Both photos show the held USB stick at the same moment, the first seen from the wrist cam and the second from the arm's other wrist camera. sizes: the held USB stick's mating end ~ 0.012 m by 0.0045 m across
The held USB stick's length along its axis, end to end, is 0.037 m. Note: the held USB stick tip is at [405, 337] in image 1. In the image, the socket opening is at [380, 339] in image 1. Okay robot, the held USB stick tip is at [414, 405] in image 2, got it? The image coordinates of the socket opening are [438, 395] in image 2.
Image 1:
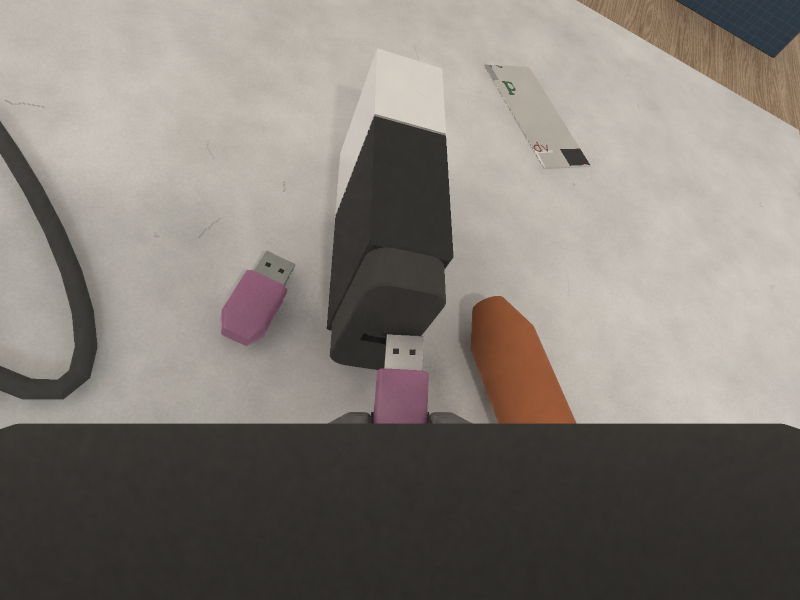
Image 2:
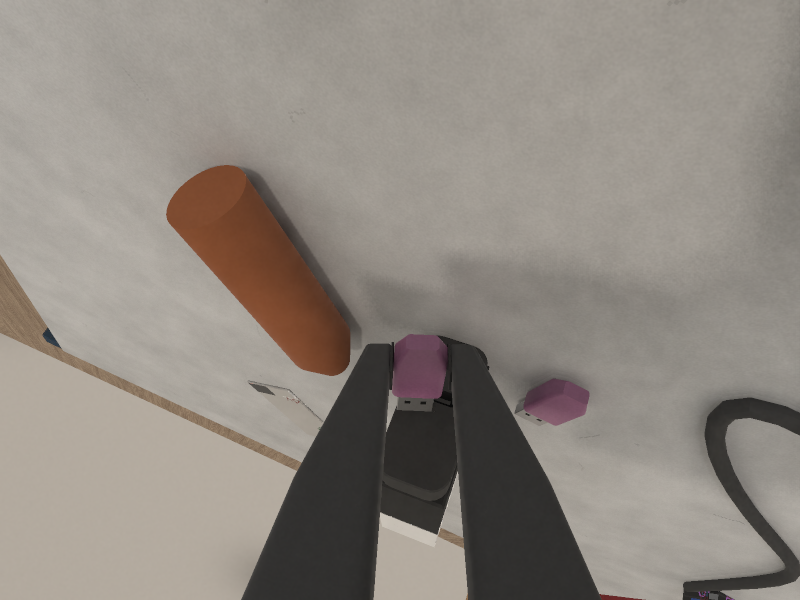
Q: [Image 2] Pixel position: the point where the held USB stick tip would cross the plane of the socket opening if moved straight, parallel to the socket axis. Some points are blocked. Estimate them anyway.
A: [414, 406]
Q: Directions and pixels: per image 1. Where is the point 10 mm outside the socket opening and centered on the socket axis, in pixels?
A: [379, 367]
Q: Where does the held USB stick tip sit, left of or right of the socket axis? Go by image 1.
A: Right
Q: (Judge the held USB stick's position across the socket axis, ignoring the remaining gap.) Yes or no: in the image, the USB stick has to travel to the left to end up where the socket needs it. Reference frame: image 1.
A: Yes
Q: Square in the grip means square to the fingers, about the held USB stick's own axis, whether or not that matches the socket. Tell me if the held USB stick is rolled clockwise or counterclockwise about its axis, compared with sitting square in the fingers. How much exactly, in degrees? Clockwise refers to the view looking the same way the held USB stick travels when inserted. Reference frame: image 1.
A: 0 degrees
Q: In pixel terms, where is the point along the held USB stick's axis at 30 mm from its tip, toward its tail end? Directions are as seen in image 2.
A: [421, 355]
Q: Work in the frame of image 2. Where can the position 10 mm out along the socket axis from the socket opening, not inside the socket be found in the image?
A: [439, 384]
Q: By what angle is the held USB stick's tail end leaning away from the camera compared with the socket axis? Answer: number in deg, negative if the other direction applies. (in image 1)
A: 10
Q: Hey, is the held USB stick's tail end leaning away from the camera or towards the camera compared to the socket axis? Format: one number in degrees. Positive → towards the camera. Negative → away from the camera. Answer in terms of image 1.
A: -10
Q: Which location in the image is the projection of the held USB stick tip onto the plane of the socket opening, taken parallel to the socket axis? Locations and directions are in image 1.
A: [405, 333]
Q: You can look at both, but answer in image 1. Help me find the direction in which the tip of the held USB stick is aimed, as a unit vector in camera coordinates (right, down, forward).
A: [0.06, -0.92, 0.38]
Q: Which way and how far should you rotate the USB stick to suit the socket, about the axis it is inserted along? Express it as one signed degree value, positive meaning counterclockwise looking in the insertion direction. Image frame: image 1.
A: -19°
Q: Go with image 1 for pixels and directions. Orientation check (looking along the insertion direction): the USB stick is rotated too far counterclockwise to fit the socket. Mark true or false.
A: True
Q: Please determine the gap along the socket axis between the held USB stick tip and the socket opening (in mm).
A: 1.2 mm
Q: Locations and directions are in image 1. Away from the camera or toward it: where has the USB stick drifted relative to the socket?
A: Toward it
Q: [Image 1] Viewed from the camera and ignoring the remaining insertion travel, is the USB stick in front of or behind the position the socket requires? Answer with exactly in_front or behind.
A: in_front
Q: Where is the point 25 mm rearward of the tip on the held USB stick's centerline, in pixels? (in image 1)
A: [400, 414]
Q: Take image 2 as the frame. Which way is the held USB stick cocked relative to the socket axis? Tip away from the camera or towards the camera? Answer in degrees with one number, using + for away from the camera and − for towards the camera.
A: -10
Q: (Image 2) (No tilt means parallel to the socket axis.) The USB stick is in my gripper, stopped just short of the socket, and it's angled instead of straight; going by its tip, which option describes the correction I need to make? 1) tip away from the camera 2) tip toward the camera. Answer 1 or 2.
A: 1
